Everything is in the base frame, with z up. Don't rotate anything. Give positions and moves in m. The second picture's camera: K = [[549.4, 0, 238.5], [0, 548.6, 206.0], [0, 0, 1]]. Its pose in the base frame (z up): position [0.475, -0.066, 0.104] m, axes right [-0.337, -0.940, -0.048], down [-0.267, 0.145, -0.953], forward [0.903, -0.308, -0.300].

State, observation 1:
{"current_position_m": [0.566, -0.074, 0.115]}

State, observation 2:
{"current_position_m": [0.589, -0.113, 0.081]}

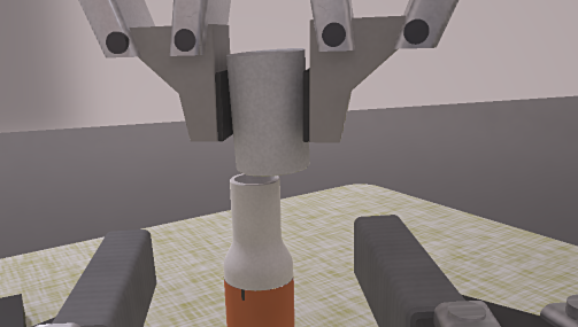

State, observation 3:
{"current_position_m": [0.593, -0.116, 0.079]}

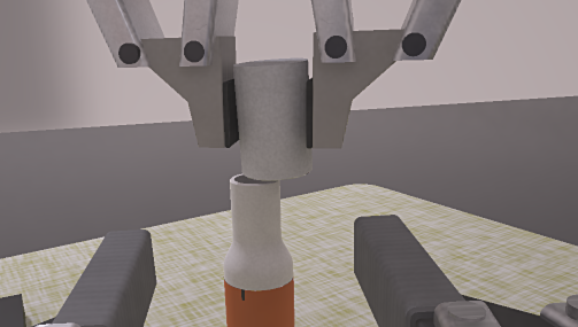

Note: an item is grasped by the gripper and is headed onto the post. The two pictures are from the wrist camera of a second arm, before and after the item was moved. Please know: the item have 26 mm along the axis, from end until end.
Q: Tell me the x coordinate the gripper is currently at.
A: 0.593
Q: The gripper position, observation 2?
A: [0.589, -0.113, 0.081]
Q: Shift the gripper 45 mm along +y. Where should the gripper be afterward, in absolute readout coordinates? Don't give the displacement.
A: [0.593, -0.071, 0.079]
